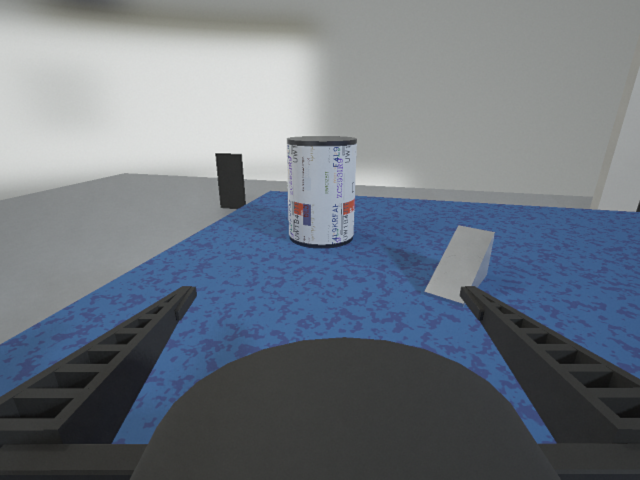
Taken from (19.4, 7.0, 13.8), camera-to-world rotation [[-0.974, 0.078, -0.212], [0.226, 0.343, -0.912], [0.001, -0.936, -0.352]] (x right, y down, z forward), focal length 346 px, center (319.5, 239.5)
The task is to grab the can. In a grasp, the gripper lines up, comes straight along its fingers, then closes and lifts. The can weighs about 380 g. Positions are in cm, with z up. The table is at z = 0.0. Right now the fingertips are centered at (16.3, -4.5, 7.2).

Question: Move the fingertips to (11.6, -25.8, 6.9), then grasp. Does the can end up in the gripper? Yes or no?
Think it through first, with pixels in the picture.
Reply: Open fingertips: (268, 184) and (372, 184)
Their height above the table: 6.9 cm
Way in: clear.
Between the pads: nothing. They close 0.3 cm short of it.
Answer: No

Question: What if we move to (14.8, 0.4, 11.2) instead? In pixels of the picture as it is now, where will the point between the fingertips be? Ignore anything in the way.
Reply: (450, 230)

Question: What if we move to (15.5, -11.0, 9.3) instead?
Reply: (314, 198)
